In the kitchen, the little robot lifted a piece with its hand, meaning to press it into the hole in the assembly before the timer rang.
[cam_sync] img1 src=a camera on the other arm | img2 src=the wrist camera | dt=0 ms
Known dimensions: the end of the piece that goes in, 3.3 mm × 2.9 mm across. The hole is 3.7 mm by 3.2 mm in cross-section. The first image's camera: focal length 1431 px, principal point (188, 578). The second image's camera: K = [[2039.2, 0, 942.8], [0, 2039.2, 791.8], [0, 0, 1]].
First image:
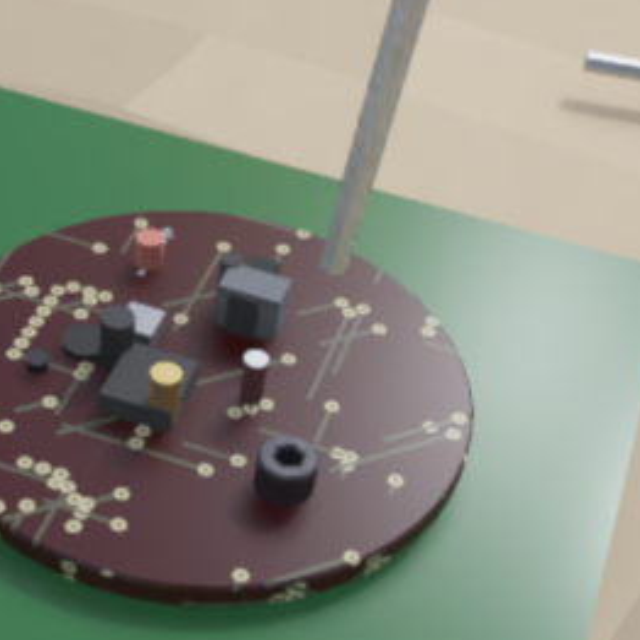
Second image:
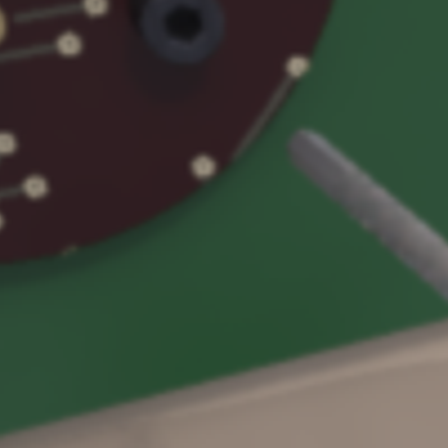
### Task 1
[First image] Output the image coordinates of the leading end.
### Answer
(332, 266)

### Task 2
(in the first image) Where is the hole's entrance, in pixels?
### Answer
(288, 455)

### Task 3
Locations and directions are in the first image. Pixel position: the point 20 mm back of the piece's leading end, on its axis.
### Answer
(381, 100)

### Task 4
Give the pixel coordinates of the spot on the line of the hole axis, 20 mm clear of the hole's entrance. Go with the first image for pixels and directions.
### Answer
(310, 328)

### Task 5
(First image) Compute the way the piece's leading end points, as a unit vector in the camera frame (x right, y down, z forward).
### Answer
[-0.16, 0.63, 0.76]

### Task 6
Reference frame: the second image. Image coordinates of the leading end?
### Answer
(303, 147)

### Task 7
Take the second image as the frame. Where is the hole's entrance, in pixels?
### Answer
(185, 26)

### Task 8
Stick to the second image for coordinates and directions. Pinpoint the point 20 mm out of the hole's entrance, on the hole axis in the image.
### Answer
(255, 110)

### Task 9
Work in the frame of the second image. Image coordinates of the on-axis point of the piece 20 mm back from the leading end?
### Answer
(408, 238)

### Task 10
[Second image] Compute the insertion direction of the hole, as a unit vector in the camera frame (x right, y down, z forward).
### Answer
[-0.53, -0.60, 0.60]

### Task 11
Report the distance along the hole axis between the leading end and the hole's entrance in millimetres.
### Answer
28.7 mm

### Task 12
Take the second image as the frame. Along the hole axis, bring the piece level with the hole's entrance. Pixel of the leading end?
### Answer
(197, 23)

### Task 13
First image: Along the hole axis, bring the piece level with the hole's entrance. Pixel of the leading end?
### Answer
(298, 458)

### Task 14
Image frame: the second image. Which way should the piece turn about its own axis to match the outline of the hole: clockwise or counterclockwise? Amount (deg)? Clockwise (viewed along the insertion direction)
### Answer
Can't tell exactly from this view: probably between 12.0° clockwise and 18.0° counterclockwise. A closer look or another angle would help.

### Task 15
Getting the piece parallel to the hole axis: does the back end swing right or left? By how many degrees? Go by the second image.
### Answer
Left, 4.9°

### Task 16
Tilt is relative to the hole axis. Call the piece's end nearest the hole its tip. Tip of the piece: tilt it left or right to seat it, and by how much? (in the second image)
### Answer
Right by 4.9°

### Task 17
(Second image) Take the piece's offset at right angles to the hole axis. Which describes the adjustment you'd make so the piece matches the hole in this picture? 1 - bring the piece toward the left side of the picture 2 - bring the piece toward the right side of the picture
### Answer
1
